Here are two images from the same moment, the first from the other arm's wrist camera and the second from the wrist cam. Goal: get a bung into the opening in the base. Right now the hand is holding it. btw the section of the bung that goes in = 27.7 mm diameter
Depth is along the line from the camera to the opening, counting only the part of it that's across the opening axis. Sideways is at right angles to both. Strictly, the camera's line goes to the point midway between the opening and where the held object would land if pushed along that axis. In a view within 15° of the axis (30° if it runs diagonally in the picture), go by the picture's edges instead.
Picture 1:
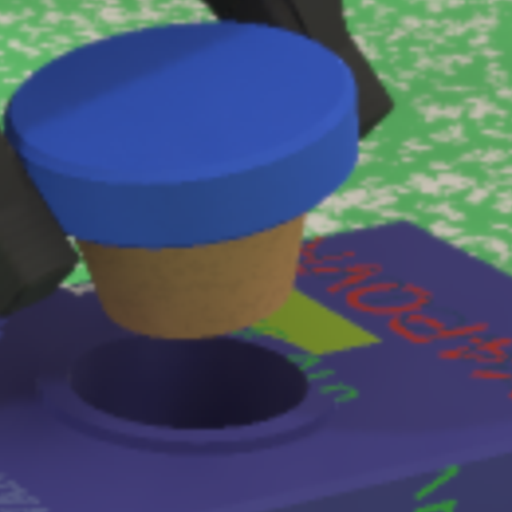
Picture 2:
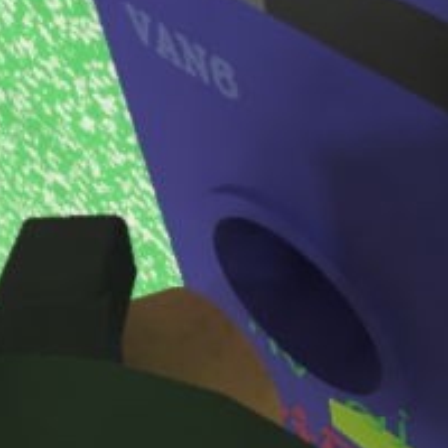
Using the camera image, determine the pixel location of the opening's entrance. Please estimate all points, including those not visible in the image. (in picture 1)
[187, 379]
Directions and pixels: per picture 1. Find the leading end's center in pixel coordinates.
[196, 289]
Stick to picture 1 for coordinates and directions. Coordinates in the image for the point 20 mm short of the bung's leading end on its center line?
[180, 131]
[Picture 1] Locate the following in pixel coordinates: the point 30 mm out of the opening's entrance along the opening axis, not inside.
[199, 132]
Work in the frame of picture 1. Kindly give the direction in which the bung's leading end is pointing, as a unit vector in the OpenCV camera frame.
[0.13, 0.83, 0.54]
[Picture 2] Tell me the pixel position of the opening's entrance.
[294, 309]
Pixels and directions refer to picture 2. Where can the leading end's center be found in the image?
[218, 369]
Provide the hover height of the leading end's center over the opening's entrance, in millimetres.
12 mm
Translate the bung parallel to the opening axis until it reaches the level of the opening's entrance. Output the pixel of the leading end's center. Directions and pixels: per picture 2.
[288, 304]
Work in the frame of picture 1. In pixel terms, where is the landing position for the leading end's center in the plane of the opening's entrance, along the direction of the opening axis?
[192, 382]
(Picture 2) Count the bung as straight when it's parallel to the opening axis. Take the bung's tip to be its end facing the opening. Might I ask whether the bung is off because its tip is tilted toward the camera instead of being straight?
No
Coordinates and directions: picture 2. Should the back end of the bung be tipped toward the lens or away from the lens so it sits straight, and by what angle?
Away from the lens, 8°
